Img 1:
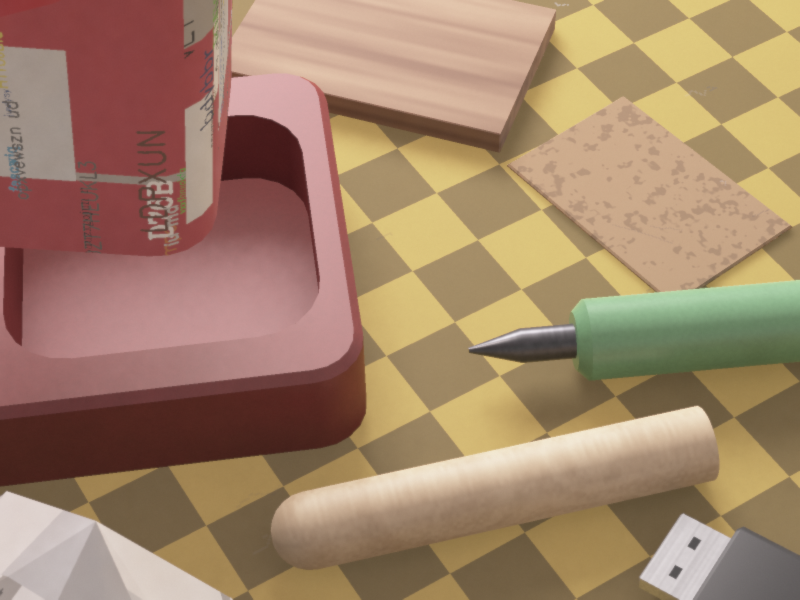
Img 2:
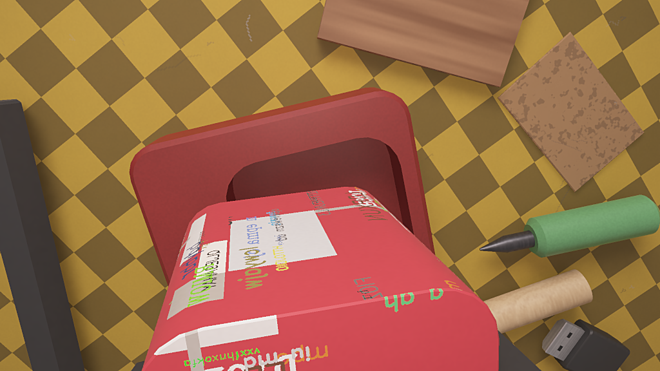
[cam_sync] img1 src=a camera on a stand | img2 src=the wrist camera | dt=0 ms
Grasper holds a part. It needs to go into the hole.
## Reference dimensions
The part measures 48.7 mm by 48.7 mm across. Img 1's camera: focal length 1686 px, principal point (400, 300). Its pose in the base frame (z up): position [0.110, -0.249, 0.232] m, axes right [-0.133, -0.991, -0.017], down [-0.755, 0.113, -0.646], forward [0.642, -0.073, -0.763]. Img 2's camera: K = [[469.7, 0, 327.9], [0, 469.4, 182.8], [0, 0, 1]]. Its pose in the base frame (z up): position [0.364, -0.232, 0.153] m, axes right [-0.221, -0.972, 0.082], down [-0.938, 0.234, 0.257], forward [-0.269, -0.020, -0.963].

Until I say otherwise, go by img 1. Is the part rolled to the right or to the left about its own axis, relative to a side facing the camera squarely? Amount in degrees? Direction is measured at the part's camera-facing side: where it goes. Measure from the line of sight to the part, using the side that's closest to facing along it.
11° left
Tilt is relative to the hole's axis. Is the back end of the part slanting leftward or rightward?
It slants rightward.
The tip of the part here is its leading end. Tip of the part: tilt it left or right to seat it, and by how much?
Right by 6°
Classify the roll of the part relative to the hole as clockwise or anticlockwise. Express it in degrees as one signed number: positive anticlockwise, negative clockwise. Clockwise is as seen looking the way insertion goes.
-8
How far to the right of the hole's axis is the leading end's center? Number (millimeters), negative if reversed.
-11
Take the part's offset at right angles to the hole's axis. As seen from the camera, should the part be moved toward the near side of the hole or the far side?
far
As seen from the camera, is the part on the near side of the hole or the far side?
near
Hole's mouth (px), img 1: (158, 229)
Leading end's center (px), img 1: (71, 138)
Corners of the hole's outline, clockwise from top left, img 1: (6, 139), (296, 108), (327, 328), (1, 366)
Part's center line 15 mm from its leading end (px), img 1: (65, 67)
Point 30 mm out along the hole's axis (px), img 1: (134, 100)
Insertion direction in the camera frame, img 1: [0.02, 0.65, 0.76]
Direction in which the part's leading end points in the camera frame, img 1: [-0.09, 0.65, 0.76]
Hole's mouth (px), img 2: (325, 233)
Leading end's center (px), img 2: (293, 286)
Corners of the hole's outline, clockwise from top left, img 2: (216, 171), (394, 129), (424, 288), (263, 328)
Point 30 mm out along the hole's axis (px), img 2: (335, 277)
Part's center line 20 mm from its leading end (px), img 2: (304, 328)
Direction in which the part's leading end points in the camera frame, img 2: [-0.18, -0.24, 0.95]
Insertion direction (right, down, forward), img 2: [-0.08, -0.26, 0.96]
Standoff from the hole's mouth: 25 mm
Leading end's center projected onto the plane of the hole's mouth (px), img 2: (292, 247)
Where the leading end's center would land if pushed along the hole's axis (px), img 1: (95, 244)
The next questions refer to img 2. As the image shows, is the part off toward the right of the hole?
No
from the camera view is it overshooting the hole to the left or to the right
to the left
